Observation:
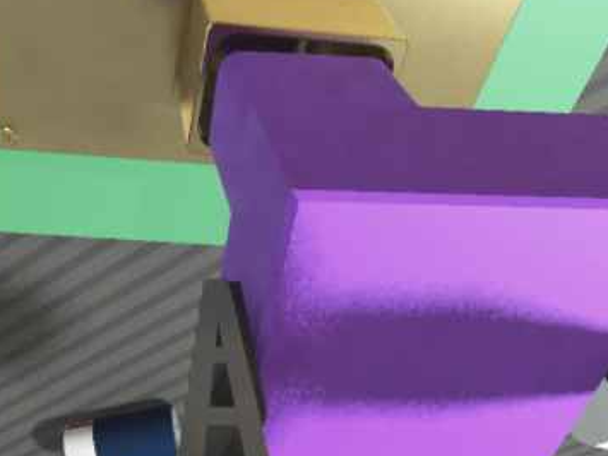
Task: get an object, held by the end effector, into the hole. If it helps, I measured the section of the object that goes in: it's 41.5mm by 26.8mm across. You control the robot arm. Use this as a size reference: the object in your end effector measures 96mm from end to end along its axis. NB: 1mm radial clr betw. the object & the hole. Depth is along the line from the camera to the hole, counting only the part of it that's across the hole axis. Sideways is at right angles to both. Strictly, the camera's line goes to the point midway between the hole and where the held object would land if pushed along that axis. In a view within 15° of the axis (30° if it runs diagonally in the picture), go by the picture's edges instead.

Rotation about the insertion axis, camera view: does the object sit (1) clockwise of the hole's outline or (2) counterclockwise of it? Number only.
2
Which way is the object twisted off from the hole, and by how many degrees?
Counterclockwise, 2°
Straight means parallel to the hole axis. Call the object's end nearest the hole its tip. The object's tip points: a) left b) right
a
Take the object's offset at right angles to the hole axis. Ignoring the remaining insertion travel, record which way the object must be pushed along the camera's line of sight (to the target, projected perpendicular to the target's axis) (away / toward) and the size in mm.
Toward, 1.6 mm
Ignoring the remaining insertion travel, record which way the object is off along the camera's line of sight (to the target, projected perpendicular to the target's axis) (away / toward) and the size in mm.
Away, 1.6 mm
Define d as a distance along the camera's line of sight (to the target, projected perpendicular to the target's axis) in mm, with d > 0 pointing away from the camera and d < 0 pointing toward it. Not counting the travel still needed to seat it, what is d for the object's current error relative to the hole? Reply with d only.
1.6
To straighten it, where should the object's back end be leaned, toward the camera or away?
It should be leaned away from the camera.
